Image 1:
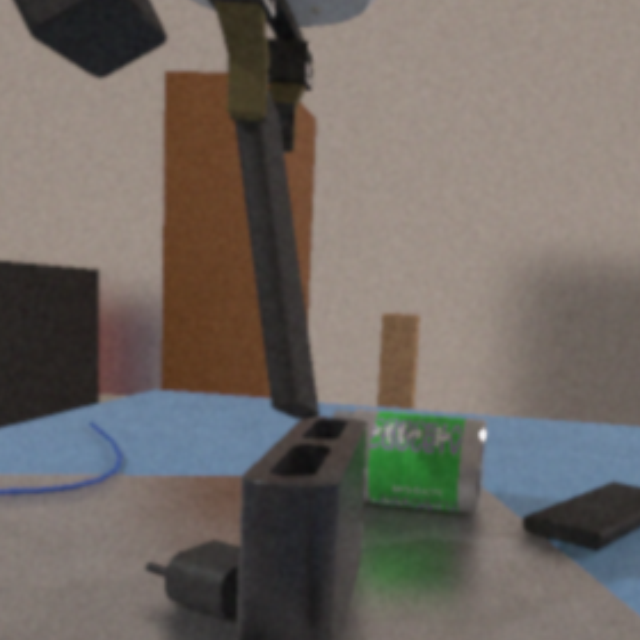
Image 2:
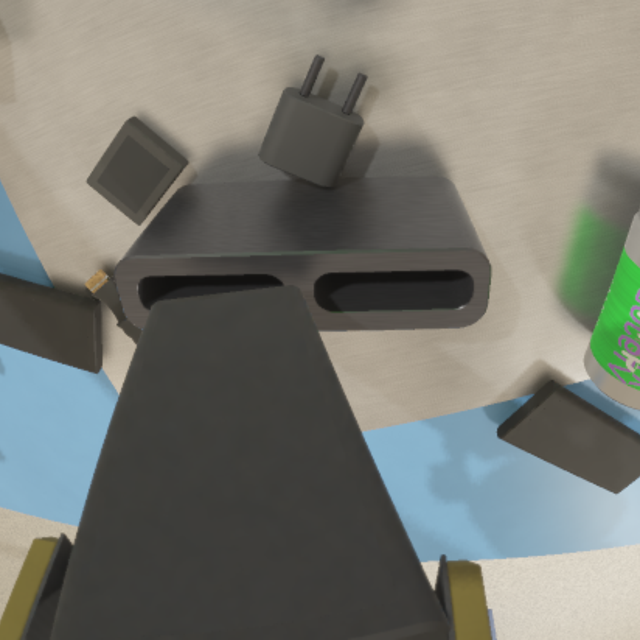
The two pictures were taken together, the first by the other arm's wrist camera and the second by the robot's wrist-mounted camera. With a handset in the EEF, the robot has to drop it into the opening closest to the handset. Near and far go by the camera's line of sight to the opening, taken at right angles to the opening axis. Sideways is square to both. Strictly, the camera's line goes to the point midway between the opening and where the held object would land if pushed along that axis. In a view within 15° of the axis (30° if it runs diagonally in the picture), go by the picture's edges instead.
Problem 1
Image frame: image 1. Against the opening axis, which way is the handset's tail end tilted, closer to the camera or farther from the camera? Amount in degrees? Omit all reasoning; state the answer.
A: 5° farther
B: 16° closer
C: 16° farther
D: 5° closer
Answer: C
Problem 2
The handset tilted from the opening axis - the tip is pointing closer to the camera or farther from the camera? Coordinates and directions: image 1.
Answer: closer
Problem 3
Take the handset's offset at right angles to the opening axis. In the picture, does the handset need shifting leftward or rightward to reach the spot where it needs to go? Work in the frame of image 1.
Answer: It needs shifting rightward.
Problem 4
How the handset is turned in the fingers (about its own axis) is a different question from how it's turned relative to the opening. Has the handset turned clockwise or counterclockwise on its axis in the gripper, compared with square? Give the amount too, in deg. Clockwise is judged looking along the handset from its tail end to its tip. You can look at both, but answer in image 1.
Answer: 1° counterclockwise
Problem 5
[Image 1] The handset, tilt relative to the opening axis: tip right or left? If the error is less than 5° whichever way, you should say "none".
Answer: right
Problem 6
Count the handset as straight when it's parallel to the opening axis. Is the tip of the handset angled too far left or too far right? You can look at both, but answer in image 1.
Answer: Too far right
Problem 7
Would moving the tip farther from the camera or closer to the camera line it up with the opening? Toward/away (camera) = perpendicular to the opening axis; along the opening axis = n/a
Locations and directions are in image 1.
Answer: closer
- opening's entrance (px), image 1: [303, 458]
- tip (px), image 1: [297, 413]
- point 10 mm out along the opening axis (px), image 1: [304, 432]
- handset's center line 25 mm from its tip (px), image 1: [289, 349]
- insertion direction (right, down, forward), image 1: [-0.06, 0.99, 0.15]
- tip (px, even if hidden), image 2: [226, 307]
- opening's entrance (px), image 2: [208, 295]
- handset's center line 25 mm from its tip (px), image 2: [226, 337]
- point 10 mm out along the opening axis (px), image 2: [202, 310]
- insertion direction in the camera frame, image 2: [0.00, -0.48, 0.88]
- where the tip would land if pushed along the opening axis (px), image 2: [235, 283]
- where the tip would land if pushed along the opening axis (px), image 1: [296, 452]
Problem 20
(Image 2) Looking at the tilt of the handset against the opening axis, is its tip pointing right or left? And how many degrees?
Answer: 6° left
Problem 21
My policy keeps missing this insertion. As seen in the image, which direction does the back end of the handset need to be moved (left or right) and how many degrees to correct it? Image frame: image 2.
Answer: Left, 6 degrees
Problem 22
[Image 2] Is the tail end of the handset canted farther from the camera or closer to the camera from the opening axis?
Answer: closer
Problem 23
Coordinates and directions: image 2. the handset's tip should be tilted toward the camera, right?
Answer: yes
